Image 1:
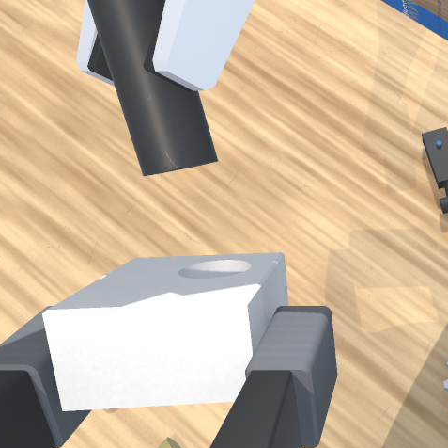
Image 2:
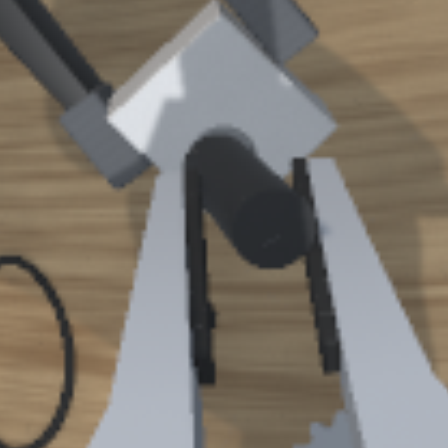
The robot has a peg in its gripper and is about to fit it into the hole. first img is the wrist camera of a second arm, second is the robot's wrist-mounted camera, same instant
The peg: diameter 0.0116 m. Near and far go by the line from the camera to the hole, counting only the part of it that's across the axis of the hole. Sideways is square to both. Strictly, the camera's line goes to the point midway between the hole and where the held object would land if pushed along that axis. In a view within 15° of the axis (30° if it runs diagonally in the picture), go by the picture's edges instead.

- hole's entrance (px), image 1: [215, 268]
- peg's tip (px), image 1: [181, 168]
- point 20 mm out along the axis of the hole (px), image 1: [201, 155]
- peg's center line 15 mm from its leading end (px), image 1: [153, 73]
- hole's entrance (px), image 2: [223, 157]
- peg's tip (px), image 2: [218, 167]
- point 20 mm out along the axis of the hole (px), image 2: [230, 197]
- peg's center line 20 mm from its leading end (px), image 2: [248, 201]
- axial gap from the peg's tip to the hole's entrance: 18.3 mm
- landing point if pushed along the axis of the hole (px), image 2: [212, 133]
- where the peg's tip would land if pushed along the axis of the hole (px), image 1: [195, 276]
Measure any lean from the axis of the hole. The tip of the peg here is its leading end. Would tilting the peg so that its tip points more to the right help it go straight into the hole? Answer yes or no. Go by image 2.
yes
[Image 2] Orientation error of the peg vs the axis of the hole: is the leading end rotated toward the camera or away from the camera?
away
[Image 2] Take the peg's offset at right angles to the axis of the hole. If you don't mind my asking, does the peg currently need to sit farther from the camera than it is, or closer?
farther
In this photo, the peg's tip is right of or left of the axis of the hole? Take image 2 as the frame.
left
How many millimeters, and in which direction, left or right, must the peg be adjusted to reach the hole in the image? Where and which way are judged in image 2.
1.2 mm, right
